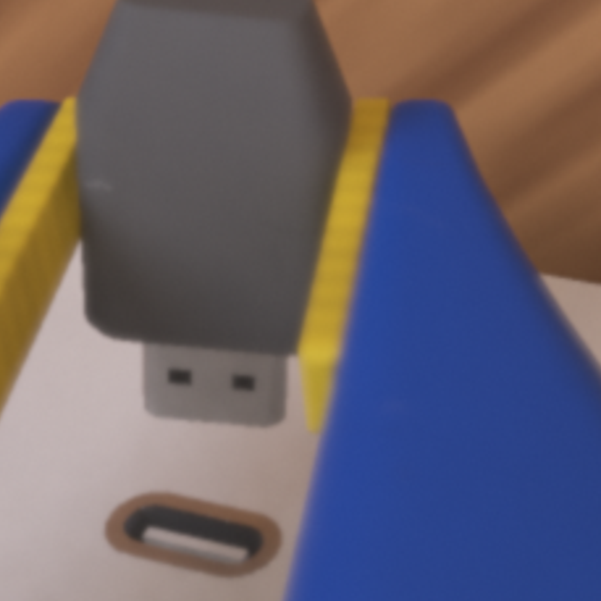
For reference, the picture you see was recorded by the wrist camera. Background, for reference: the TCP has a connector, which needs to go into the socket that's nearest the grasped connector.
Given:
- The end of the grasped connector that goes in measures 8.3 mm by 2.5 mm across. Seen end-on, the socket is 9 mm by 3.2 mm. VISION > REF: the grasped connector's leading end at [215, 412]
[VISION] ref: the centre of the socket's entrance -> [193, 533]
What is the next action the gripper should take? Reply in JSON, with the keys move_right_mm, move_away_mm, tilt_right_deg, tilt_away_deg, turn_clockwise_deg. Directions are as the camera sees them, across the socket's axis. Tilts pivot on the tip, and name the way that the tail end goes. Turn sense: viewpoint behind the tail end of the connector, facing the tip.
{"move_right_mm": -2.5, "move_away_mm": -2.3, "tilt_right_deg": -7, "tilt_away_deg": -1, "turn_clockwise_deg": 17}
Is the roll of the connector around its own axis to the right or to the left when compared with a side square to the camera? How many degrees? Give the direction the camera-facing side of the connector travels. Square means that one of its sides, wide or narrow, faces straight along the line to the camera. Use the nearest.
Left, 11 degrees
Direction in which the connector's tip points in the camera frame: [-0.12, 0.86, 0.50]
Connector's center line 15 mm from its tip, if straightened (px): [179, 200]
